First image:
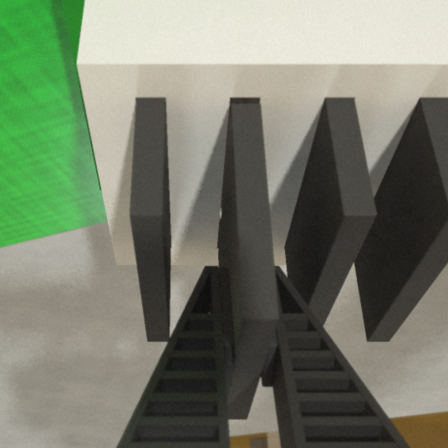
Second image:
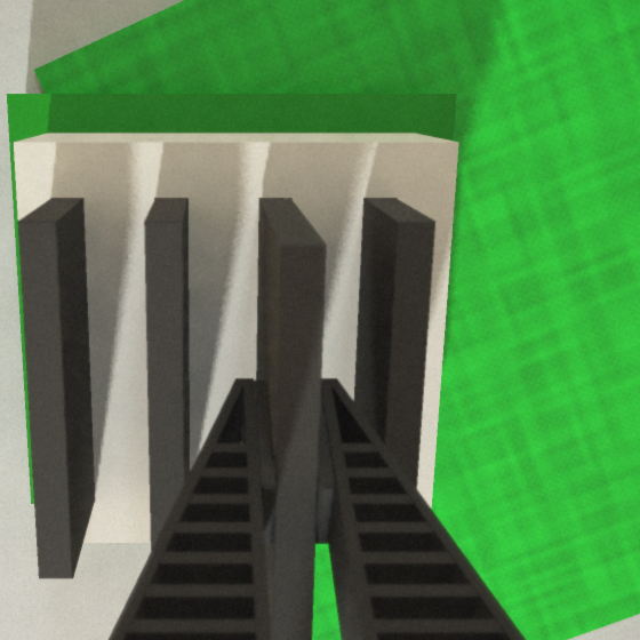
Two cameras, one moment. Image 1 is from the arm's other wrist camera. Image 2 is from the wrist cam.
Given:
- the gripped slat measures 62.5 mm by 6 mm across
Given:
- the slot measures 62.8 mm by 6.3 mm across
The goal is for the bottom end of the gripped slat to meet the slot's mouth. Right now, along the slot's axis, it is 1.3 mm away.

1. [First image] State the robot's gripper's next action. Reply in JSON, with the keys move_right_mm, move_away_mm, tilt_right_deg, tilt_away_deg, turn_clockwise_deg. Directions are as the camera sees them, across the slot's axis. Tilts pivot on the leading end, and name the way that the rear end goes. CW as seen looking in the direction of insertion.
{"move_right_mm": -0.1, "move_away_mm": 0.0, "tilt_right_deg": 0, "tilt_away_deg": 0, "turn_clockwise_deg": 0}
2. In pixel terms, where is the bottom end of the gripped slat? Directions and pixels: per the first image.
x=235, y=190
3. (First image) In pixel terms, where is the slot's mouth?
x=235, y=185
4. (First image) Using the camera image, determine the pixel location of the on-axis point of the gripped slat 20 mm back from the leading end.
x=239, y=261
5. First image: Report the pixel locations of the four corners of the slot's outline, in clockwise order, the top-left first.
x=229, y=97, x=260, y=97, x=238, y=248, x=216, y=248
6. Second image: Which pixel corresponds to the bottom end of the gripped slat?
x=272, y=359
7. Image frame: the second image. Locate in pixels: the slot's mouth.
x=272, y=357
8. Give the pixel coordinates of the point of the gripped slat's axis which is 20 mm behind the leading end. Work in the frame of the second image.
x=280, y=395
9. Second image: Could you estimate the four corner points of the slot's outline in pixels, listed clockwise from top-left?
x=258, y=197, x=292, y=197, x=285, y=502, x=254, y=502
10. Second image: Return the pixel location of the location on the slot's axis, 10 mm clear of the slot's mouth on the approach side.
x=276, y=373
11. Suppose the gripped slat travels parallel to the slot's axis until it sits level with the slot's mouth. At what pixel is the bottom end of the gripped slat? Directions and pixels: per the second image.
x=271, y=357
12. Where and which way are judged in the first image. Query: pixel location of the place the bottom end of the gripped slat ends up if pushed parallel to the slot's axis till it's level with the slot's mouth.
x=235, y=185
